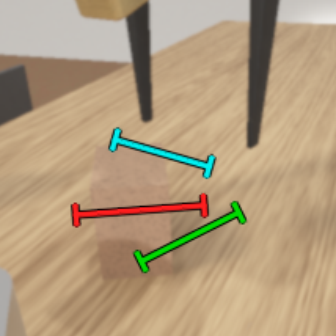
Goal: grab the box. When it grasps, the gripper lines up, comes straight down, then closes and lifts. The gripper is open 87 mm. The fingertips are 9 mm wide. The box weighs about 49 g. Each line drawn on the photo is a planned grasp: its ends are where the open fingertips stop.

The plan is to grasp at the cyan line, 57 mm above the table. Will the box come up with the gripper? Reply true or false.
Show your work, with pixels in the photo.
Open fingertips: [115, 139] and [209, 166]
Way in: clear.
The fingers overlap it by 7 mm from their tips.
They meet a corner or a slope.
That's too steep for friction to hold.
Answer: false
